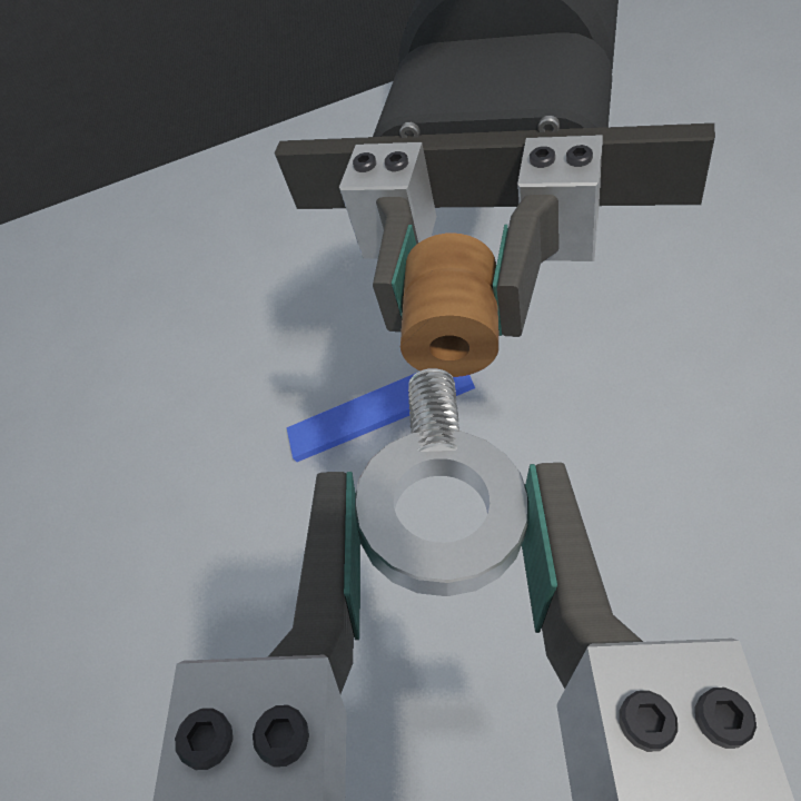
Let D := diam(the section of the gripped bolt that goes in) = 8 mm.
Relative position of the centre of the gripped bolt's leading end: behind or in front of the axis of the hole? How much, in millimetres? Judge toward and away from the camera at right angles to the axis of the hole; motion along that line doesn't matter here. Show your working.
Tip at (431, 382), hole at (449, 348)
Gap along the axis ≈ 20.4 mm
Pushed straight in, it lands at (434, 293)
Its miss has a component of 54.5 px toward the viewer
Scale that way ≈ 3.36 px/mm
Offset = 54.5 / 3.36 = 16.2 mm
=> 16.2 mm in front
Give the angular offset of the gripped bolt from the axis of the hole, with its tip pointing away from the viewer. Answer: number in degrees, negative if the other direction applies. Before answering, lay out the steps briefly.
If it were straight, the gripped bolt would be seen about 54° from end-on
It's seen about 50° from end-on
Its tail end leans 54 - 50 = 4° toward the viewer, so its tip points away from the viewer
=> 4
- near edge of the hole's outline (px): (449, 335)
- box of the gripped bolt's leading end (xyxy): [408, 367, 453, 397]
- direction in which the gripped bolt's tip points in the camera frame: [-0.03, -0.78, 0.63]
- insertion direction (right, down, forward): [0.05, -0.83, 0.56]
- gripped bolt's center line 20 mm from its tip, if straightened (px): (427, 489)
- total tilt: 7°
